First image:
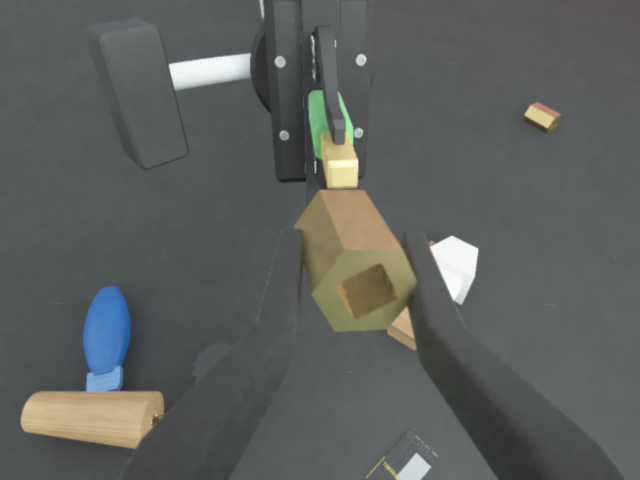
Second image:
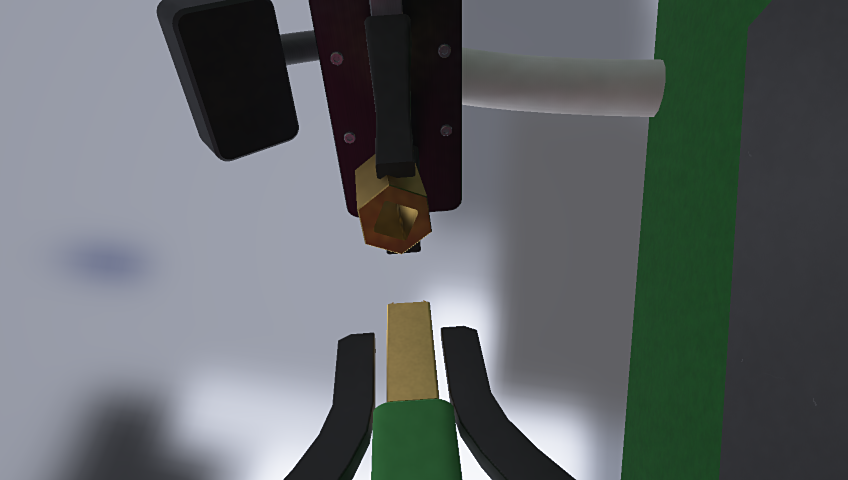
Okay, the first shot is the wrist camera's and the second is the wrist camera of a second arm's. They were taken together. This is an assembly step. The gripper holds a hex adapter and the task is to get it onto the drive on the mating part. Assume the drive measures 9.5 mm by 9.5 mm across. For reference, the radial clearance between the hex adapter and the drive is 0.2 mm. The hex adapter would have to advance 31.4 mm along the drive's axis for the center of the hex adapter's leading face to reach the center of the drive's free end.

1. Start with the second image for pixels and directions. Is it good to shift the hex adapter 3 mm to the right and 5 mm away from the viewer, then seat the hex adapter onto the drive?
No. Tilt the hex adapter's rear end 4.8 degrees to the right and 5.3 degrees toward the viewer, pivoting on its leading end. Twist it 24.6 degrees clockwise, as seen from its rear end. Then make that move, and push it straight on.
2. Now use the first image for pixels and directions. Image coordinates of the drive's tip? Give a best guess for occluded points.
(343,176)
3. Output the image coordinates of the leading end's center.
(338,224)
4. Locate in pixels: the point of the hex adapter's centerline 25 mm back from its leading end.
(362,281)
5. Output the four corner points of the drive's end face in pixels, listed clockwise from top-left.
(330,165), (356,164), (355,187), (330,188)
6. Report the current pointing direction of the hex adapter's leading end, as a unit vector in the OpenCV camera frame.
[-0.17, -0.48, 0.86]
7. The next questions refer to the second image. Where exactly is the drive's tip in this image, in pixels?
(409,313)
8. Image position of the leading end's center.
(395,221)
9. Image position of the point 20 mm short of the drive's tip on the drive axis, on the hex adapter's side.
(406,260)
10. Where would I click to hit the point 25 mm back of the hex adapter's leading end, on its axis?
(388,185)
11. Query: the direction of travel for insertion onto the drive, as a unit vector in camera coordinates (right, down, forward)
[0.06, 0.58, -0.81]
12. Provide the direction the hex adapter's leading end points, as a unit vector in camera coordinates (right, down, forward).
[0.14, 0.50, -0.86]
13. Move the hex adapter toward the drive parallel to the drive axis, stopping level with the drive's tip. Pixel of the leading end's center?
(397,297)
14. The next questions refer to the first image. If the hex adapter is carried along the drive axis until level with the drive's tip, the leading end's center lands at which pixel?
(326,170)
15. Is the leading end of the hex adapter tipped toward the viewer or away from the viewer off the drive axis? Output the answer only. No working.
Away
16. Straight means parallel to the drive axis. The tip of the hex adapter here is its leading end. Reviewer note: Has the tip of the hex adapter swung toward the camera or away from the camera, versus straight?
The tip has swung 3.7° away from the camera.
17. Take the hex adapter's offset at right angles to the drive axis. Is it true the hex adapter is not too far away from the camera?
Yes
